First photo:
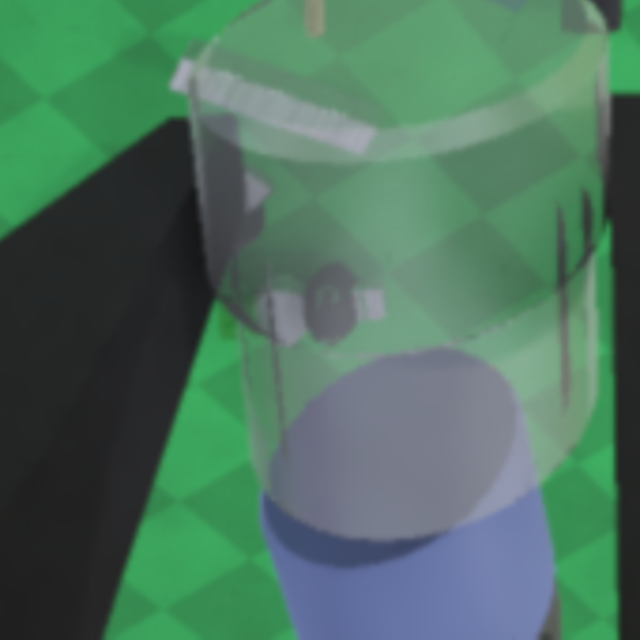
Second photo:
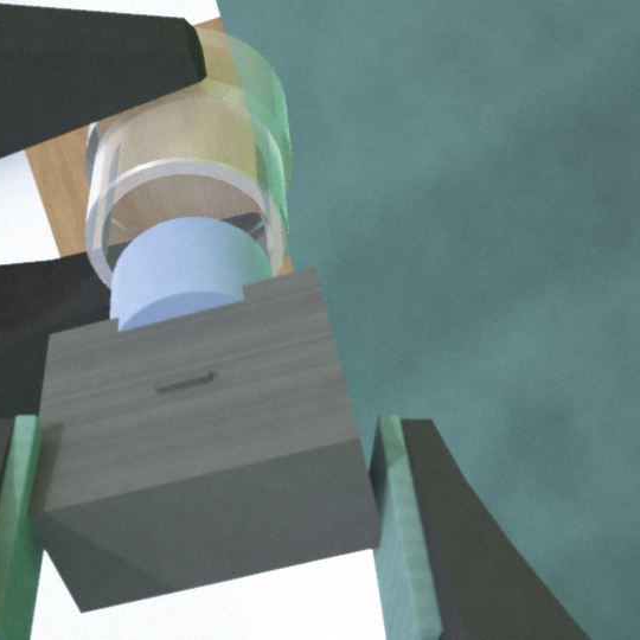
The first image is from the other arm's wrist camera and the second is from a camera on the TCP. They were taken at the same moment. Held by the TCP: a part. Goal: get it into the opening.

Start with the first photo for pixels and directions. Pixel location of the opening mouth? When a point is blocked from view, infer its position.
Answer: (429, 398)

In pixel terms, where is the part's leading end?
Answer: (392, 447)

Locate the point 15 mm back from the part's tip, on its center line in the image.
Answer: (425, 573)

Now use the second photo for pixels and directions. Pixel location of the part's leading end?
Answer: (192, 283)

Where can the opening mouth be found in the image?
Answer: (186, 244)

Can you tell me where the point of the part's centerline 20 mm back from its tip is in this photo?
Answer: (199, 376)

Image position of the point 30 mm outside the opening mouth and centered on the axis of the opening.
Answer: (182, 411)

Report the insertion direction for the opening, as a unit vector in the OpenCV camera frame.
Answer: [0.00, -0.69, 0.72]

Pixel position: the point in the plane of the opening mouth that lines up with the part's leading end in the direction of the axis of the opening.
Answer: (193, 262)

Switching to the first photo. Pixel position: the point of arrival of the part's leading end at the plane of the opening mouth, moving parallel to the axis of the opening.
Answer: (389, 403)

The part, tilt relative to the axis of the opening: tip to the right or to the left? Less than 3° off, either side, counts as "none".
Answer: Left

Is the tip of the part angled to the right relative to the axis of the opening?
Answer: No

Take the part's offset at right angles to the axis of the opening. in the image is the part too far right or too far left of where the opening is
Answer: too far left

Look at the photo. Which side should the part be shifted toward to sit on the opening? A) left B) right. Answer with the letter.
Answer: B

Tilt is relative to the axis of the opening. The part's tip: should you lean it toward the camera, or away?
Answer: away

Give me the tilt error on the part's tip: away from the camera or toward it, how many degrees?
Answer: Toward the camera, 4°
